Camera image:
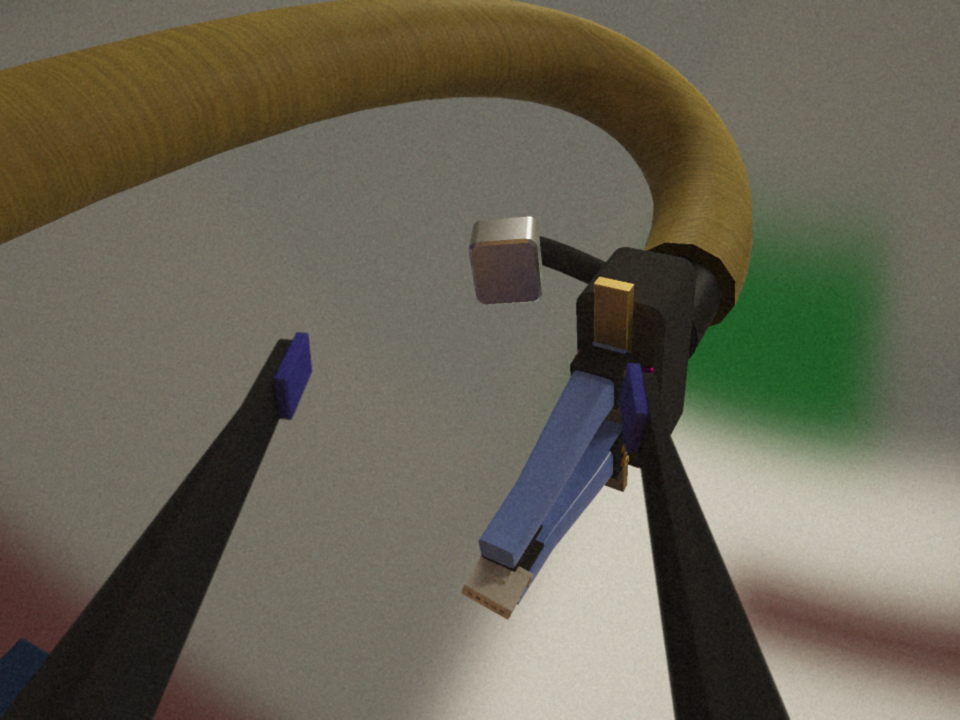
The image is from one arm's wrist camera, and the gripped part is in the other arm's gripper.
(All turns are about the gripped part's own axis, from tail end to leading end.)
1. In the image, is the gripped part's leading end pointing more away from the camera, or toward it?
toward
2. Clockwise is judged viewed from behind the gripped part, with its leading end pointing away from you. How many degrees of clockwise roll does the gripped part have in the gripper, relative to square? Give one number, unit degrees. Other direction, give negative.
-15
